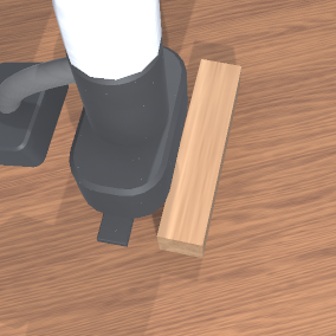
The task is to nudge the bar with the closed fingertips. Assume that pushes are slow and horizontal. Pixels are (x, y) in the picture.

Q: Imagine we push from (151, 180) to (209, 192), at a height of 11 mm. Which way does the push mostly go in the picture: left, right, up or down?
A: right

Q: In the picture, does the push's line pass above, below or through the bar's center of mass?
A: Below it

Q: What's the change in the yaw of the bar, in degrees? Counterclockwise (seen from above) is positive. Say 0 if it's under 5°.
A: 23
